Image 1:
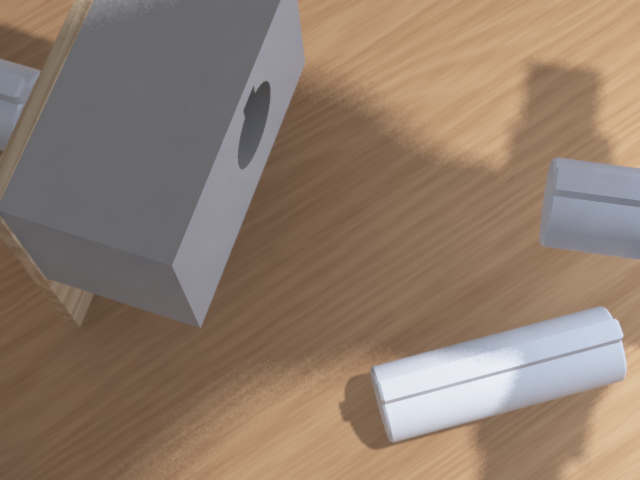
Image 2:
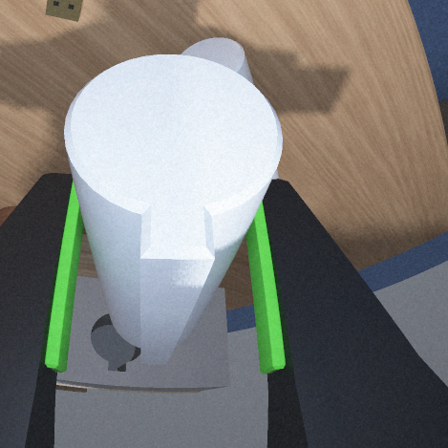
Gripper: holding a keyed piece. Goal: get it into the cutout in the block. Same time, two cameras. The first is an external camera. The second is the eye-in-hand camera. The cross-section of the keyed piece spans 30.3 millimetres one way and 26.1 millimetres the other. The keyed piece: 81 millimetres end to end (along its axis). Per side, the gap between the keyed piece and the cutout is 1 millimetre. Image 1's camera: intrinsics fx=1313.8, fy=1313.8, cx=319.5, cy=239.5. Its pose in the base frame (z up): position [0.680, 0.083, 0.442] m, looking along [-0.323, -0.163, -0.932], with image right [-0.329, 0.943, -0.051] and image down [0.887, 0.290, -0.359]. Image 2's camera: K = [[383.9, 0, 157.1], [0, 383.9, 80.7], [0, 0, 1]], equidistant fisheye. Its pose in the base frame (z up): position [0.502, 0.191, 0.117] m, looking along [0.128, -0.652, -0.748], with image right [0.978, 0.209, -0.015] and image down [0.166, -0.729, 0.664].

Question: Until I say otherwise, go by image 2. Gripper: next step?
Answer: Swing the keyed piece's tail end 10° to the right, pivoting on its tip. Move the keyed piece 6.3 mm toward the top of the picture. Then guide it straight in.
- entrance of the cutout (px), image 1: (254, 125)
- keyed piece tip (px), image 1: (546, 201)
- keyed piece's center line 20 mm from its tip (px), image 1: (615, 210)
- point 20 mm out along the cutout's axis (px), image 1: (316, 143)
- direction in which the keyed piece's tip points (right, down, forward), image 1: [-0.99, -0.14, 0.09]
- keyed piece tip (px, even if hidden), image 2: (154, 308)
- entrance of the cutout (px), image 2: (118, 337)
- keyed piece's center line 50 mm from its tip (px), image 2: (162, 236)
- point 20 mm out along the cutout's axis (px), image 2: (124, 330)
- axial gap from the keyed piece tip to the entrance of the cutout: 91.0 mm
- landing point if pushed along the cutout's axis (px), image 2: (117, 348)
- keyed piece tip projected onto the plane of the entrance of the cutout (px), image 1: (252, 115)
